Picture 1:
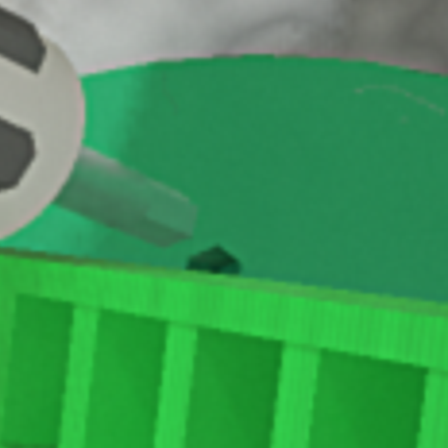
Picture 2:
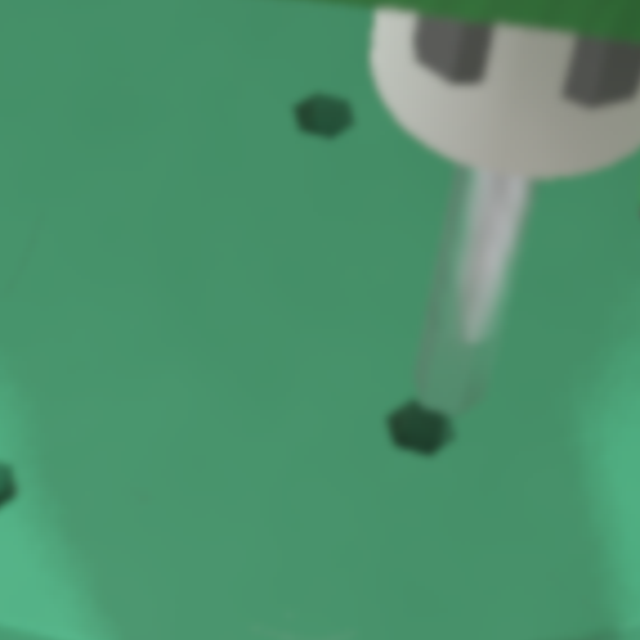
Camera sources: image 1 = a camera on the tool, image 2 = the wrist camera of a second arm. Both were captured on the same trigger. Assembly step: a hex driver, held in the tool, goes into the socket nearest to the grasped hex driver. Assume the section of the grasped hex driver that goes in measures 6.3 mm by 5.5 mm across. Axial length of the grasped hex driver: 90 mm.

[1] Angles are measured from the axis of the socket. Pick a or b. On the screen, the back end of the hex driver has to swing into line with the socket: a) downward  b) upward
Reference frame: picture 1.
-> a

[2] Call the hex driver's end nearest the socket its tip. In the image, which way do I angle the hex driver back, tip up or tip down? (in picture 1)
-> Tip up

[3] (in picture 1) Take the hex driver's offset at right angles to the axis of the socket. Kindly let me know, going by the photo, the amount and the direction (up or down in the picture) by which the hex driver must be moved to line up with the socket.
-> Down, 4.3 mm
